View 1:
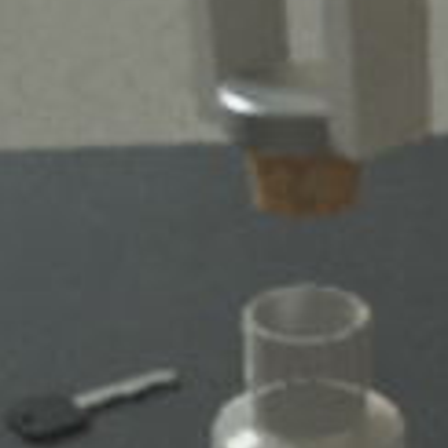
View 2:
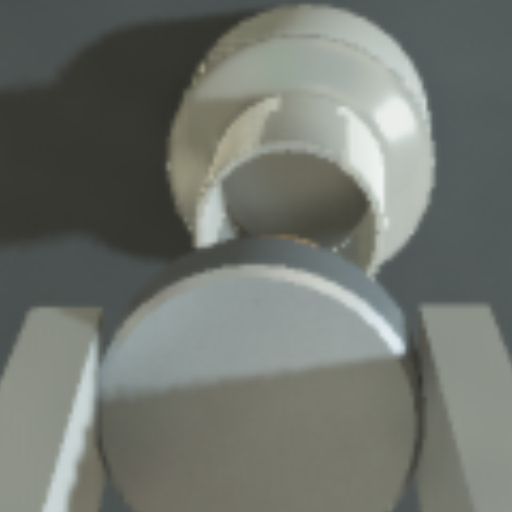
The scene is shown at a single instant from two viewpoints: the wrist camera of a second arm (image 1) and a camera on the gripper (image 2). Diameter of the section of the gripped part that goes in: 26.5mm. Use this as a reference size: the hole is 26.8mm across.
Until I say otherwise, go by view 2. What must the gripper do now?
It's lined up and straight, so slide it straight in.
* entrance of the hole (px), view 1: [306, 312]
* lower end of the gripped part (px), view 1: [305, 198]
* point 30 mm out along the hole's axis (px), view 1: [305, 194]
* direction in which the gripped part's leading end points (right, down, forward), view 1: [0.00, 0.87, 0.49]
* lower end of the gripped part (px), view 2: [275, 317]
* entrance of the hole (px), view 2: [289, 233]
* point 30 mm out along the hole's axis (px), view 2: [274, 321]
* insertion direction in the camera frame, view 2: [0.02, -0.20, 0.98]
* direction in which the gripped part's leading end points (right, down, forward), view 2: [0.02, -0.21, 0.98]
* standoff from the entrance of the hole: 29.0 mm
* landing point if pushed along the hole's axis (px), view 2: [289, 233]
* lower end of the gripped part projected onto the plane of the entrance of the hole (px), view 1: [306, 312]
